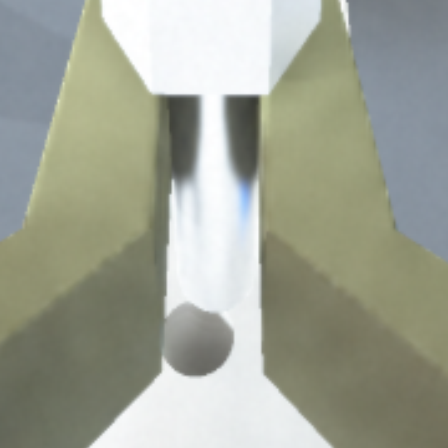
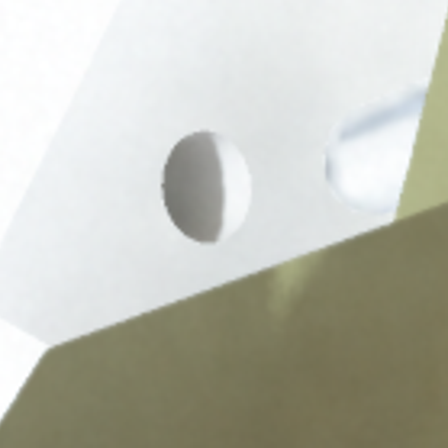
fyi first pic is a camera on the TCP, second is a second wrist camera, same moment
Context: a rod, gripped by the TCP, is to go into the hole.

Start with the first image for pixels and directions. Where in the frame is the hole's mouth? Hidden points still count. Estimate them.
(196, 337)
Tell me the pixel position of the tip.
(216, 290)
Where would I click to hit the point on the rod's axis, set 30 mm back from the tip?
(212, 59)
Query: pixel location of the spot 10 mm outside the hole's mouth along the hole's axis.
(181, 289)
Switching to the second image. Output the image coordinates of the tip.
(336, 173)
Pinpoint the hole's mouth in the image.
(207, 186)
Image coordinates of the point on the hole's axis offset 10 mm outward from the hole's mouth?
(309, 146)
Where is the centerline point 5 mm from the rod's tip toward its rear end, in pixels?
(398, 149)
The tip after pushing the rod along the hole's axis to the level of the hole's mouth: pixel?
(240, 208)
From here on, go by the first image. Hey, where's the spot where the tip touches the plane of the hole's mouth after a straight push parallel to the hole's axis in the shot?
(228, 335)
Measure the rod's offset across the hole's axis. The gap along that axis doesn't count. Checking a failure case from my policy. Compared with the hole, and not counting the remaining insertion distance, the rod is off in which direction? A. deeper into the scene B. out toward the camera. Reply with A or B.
B
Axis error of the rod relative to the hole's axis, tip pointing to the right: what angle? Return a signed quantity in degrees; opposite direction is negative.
-8
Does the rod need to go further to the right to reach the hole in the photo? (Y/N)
N
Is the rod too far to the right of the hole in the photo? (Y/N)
Y
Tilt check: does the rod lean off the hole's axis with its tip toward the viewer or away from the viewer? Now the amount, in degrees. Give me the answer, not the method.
Toward, 4 degrees
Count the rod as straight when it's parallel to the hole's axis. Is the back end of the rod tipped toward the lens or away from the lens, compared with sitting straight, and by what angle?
Away from the lens, 4°
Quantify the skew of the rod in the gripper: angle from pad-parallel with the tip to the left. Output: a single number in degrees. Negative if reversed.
0
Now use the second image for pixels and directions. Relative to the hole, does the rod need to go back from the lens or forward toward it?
Forward toward the lens, 2.2 mm.
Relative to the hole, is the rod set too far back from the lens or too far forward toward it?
Too far back from the lens, 2.2 mm.
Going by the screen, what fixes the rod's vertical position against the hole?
Bring it higher
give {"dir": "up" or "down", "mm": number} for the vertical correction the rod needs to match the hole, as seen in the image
{"dir": "up", "mm": 2.1}
